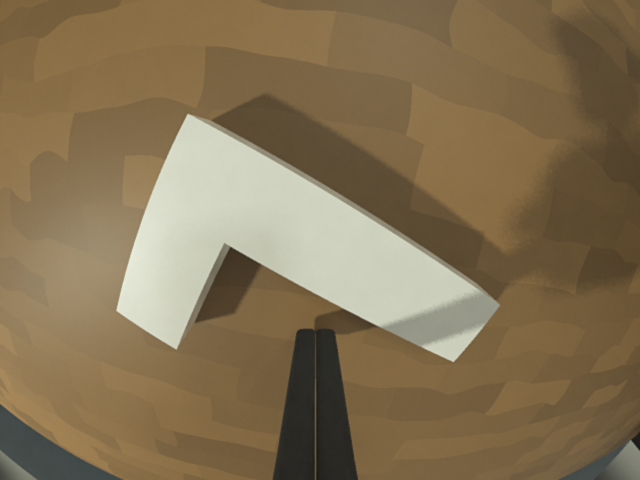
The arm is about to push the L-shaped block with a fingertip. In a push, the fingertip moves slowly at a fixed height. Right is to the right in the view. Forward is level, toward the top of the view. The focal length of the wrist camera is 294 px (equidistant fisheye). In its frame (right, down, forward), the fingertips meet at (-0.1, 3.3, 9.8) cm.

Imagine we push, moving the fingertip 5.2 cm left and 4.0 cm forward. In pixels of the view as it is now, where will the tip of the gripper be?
(156, 225)

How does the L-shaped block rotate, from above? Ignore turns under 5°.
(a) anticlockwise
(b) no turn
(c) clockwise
c

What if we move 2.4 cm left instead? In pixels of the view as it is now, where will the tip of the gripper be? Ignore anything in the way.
(247, 334)
